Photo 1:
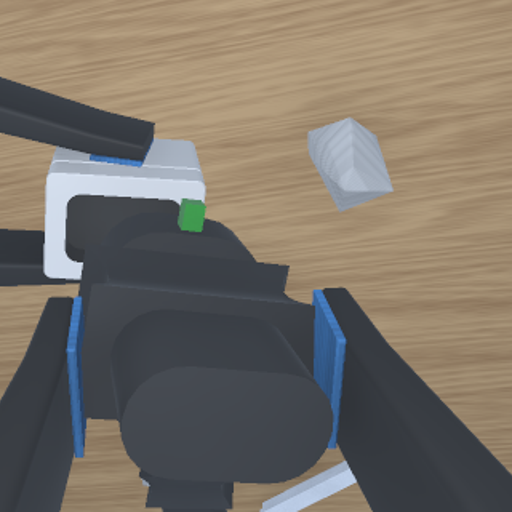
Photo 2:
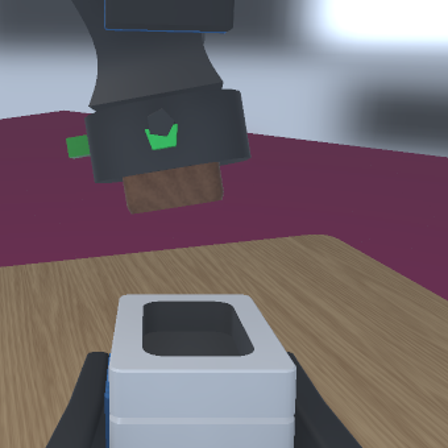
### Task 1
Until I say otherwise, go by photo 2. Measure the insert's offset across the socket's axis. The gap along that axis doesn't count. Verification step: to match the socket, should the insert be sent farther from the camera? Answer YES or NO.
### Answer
NO
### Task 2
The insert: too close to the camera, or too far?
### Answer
Too far
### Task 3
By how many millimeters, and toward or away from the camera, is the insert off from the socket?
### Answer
10.0 mm away from the camera.
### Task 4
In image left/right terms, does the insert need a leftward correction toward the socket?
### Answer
No
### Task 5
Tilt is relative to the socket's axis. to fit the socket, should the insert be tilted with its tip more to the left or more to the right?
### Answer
left
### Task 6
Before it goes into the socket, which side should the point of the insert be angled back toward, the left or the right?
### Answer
It should be angled back toward the left.
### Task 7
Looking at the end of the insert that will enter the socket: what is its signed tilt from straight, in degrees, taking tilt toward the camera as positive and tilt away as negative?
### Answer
6°
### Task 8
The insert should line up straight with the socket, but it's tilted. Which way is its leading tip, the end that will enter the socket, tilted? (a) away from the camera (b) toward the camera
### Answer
b
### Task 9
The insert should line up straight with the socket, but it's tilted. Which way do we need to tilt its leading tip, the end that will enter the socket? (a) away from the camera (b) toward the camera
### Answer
a
